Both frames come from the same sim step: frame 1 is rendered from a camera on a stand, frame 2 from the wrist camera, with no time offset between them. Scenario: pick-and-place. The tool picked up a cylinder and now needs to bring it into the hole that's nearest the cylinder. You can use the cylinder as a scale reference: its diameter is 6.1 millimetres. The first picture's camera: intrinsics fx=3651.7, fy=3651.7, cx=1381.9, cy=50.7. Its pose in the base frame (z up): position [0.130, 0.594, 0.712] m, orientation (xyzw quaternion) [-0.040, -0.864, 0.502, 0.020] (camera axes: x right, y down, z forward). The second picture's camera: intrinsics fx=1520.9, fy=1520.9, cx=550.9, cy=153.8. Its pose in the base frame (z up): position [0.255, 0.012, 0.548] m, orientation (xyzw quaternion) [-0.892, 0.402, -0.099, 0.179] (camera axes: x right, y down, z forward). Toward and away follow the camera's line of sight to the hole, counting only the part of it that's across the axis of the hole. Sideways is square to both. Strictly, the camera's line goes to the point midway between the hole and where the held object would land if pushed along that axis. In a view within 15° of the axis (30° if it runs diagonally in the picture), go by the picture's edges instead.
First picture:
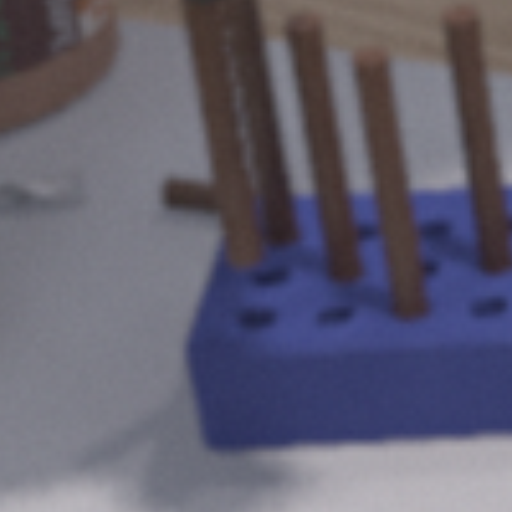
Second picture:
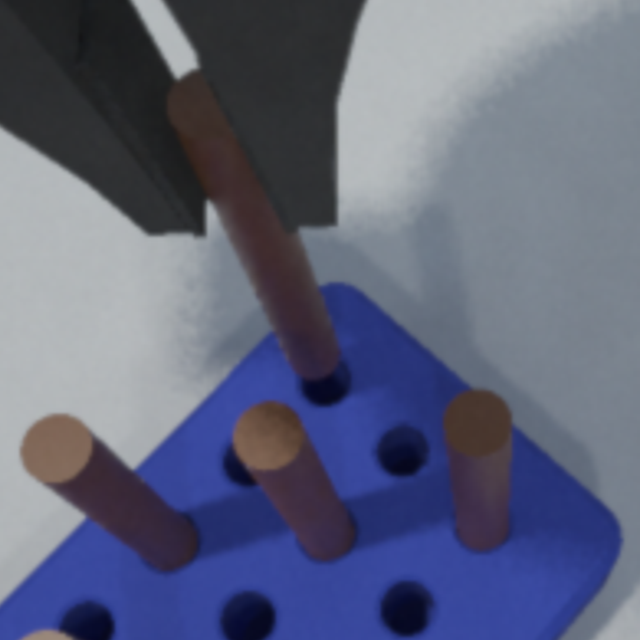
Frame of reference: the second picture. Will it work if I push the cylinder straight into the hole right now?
Yes. It's lined up and straight, so slide it straight in.
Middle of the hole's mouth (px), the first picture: (257,317)
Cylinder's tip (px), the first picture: (245,258)
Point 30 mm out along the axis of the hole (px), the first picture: (228,167)
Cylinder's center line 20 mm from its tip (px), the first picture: (227,156)
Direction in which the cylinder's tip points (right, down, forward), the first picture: [0.00, 0.87, 0.49]
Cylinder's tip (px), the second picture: (313,353)
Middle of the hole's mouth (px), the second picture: (325,380)
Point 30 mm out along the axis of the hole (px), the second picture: (295,305)
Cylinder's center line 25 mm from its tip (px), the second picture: (285,285)
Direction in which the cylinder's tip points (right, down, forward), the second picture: [-0.03, 0.39, 0.92]
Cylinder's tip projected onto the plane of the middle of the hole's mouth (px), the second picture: (324,380)
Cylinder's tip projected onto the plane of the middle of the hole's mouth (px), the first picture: (257,317)
